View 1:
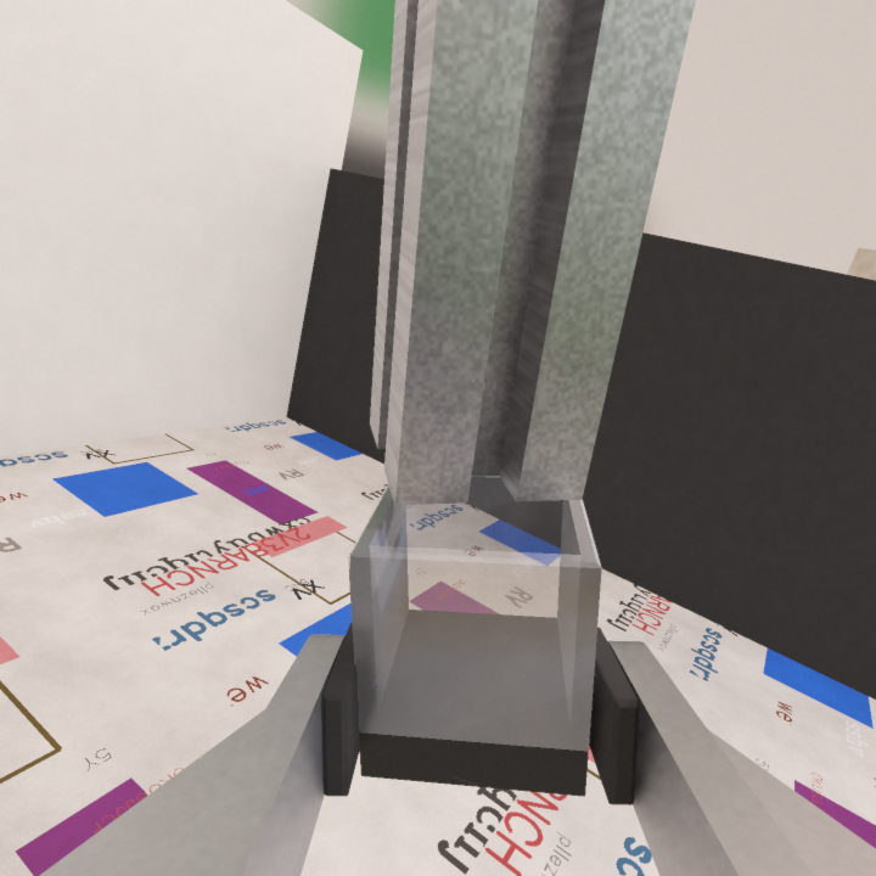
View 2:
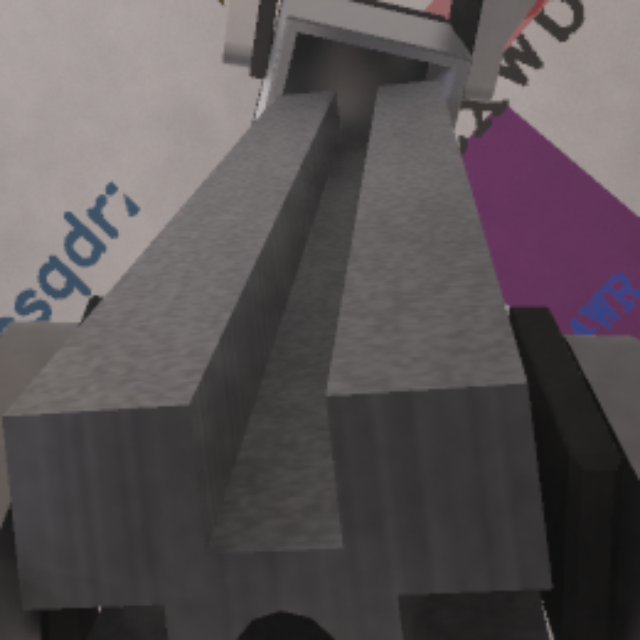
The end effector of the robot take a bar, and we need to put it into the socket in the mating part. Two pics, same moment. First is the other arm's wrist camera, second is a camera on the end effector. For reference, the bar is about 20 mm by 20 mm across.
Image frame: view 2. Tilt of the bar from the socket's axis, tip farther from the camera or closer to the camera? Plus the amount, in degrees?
9 degrees farther

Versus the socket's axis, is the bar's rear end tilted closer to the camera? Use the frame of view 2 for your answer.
yes

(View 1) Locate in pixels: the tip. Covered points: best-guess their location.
(466, 458)

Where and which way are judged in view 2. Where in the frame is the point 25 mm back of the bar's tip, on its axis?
(359, 212)

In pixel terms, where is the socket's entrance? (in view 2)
(357, 127)

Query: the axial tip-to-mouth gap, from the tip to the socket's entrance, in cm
0.47

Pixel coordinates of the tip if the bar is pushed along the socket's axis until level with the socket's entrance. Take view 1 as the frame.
(466, 495)

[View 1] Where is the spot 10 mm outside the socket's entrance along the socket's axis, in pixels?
(479, 422)

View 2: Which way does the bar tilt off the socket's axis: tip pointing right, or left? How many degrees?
4 degrees right

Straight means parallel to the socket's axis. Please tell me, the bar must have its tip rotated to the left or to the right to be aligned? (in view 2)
To the left.

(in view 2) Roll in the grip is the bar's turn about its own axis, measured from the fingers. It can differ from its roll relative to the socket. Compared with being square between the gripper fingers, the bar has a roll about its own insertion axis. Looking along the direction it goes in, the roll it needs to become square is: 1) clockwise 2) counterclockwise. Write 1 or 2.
1

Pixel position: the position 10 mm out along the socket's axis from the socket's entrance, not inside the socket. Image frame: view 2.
(363, 151)

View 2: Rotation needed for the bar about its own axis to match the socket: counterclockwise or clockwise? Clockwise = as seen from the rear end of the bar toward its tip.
clockwise

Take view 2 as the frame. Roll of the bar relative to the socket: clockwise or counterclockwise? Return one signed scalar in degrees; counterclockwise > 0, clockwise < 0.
20

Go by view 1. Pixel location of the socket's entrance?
(478, 508)

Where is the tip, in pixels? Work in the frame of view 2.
(366, 169)

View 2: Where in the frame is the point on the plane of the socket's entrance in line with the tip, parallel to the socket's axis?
(364, 157)

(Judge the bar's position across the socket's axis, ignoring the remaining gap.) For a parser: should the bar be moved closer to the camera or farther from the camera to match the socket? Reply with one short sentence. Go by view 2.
It should be moved closer to the camera.

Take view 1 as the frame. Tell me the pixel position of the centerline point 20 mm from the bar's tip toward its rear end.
(489, 284)

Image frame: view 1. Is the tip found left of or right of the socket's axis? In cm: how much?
0.15 cm left

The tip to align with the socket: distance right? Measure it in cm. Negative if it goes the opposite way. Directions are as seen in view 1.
0.15

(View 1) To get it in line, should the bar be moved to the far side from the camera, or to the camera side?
To the camera side, 3.7 mm.

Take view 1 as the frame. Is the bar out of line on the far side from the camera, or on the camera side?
On the far side from the camera, 3.7 mm.
